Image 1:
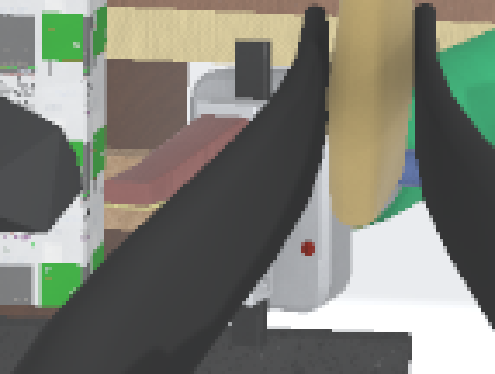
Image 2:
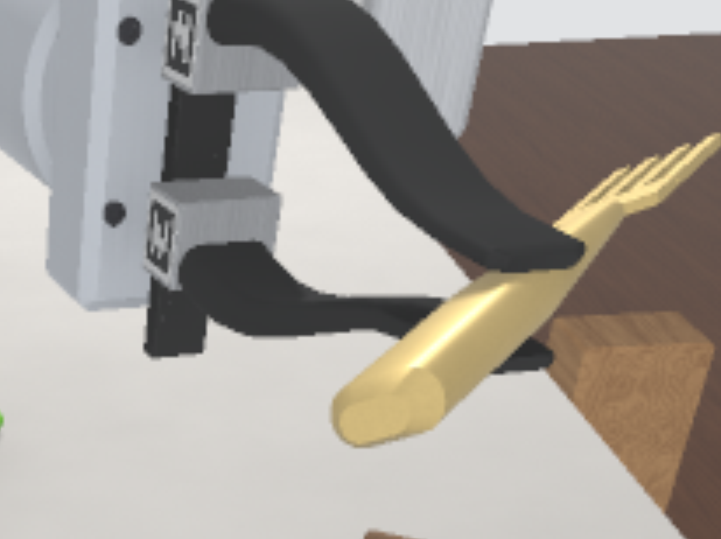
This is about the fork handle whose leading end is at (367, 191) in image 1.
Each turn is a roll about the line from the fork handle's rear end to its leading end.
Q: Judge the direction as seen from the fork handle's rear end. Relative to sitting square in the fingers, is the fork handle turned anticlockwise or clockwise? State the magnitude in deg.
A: Clockwise, 29 degrees
